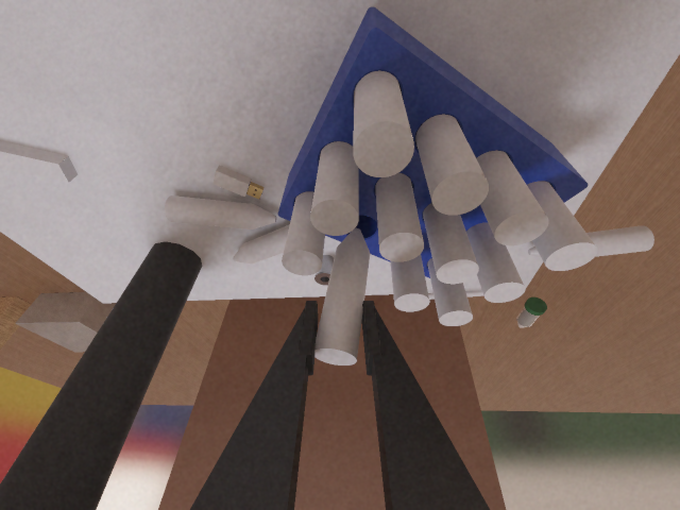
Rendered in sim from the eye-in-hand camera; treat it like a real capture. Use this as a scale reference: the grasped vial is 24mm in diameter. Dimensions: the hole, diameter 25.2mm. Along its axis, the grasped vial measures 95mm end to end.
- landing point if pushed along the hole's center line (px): (356, 225)
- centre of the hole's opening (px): (360, 228)
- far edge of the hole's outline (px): (360, 239)
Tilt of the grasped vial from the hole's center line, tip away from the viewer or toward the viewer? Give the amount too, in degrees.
1.2° toward
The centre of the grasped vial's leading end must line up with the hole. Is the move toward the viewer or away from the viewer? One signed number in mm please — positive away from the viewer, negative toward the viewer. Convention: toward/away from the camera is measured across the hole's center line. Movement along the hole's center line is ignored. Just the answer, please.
3
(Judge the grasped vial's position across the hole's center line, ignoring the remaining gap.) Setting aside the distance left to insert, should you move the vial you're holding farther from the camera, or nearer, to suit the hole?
Farther
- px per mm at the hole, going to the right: 1.3
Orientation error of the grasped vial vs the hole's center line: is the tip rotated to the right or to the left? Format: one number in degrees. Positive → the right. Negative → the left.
7.0
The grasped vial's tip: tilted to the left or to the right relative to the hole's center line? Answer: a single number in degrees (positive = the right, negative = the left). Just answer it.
7.0
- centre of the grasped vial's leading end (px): (356, 230)
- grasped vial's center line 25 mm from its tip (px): (352, 256)
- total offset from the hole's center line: 4 mm
